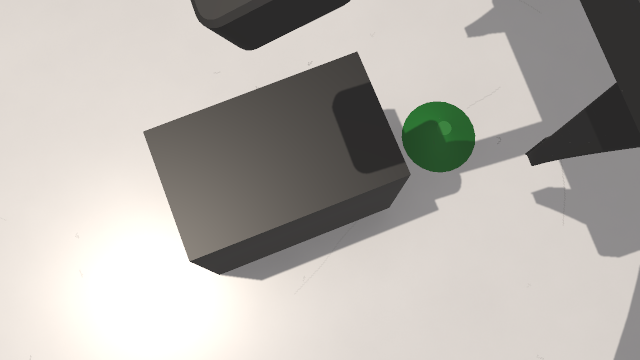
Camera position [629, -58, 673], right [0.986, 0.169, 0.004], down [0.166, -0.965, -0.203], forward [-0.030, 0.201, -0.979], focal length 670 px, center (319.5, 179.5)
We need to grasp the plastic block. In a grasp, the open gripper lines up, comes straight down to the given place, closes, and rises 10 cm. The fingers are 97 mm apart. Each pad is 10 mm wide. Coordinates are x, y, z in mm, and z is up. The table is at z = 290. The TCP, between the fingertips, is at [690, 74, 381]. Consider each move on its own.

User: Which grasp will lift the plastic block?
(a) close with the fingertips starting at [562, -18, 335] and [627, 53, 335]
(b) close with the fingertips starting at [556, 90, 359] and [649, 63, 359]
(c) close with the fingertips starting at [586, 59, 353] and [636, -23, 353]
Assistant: (c)

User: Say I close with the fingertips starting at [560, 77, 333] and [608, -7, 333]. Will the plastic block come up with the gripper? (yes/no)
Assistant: no

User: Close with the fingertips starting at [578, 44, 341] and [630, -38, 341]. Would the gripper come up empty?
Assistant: No

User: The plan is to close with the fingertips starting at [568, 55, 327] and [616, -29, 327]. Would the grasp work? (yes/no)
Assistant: yes

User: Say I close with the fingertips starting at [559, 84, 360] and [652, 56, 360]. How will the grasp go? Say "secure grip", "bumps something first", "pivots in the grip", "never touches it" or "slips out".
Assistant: slips out

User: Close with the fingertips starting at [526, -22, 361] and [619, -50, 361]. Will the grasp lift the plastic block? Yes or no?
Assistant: No

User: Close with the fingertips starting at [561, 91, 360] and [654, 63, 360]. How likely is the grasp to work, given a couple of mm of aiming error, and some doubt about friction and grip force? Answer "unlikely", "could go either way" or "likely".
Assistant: unlikely

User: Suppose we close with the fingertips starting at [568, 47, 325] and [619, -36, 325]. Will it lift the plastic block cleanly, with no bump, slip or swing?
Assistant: Yes

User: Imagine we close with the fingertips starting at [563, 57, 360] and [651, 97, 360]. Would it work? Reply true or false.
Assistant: false
